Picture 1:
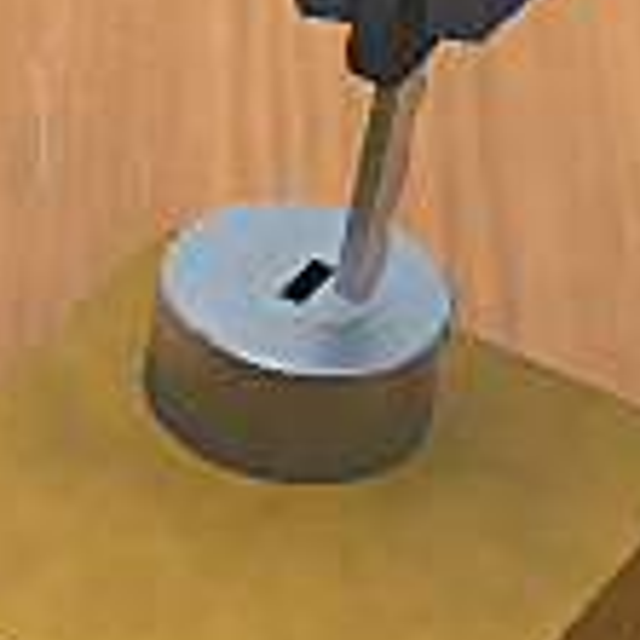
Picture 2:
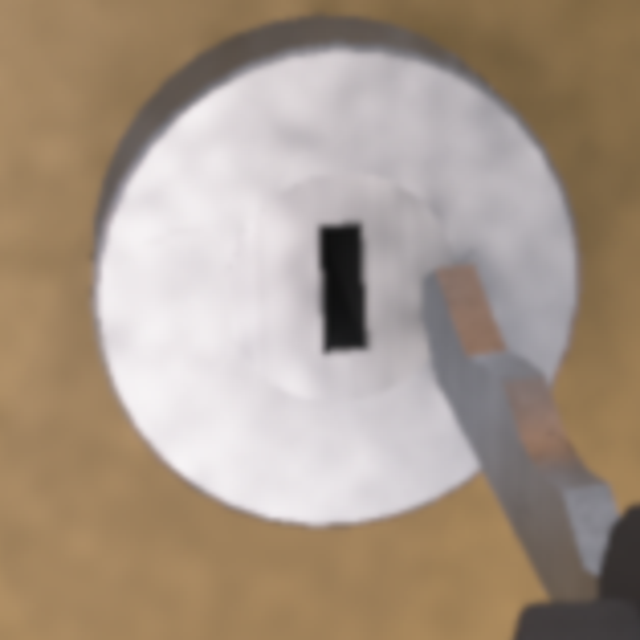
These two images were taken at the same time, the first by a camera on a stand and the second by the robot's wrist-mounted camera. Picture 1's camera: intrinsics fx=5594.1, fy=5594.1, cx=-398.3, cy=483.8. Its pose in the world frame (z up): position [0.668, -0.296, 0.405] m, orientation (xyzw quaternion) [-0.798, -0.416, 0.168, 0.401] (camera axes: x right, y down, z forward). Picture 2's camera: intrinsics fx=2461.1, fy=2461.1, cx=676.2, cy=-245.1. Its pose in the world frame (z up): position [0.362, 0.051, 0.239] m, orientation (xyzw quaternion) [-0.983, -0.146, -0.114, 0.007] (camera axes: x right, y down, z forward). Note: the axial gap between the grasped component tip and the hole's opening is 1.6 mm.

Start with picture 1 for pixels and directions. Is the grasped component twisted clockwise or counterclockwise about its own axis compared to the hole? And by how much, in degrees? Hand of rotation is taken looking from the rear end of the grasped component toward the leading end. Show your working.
Across its leading end, its midline runs from (346, 287) to (367, 298)
Matched to the hole, that would run from (346, 287) to (367, 298)
So it's rolled about 0°
Answer: 0°

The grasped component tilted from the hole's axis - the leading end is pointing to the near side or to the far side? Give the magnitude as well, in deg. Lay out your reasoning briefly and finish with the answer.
If it were straight, the grasped component would be seen about 55° from end-on
It's seen about 40° from end-on
Its rear end leans 55 - 40 = 15° to the near side, so its leading end points to the far side
Answer: far side, 15°

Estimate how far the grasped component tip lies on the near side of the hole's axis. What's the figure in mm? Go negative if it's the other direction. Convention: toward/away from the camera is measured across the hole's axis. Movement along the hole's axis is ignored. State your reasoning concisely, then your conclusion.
Picture 1: leading end at (357, 293), hole at (307, 282)
Picture 2: leading end at (441, 295), hole at (342, 287)
Let g be the gap along the axis, d the offset away from picture 1's camera, and s the offset to the right in picture 1
s ≈ 4.7 mm
In picture 1 it looks -0.2 mm out along the axis: 0.81 g + 0.58 d = -0.2
In picture 2 it looks 2.6 mm out along the axis: 0.25 g - 0.97 d - 0.05 s = 2.6
Solving: g = 1.6 mm, d = -2.5 mm
Answer: 2.5
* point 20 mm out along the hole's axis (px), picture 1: (338, 105)
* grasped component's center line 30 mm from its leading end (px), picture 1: (403, 77)
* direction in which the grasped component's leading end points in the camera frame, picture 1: [-0.03, 0.61, 0.80]
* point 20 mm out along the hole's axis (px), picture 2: (381, 382)
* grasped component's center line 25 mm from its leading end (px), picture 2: (572, 529)
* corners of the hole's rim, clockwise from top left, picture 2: (316, 225), (363, 221), (368, 349), (322, 354)
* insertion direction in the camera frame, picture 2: [-0.23, -0.02, 0.97]
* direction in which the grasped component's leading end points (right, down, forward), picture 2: [-0.33, -0.24, 0.91]
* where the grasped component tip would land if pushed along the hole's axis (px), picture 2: (437, 289)
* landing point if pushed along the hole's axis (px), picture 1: (354, 306)
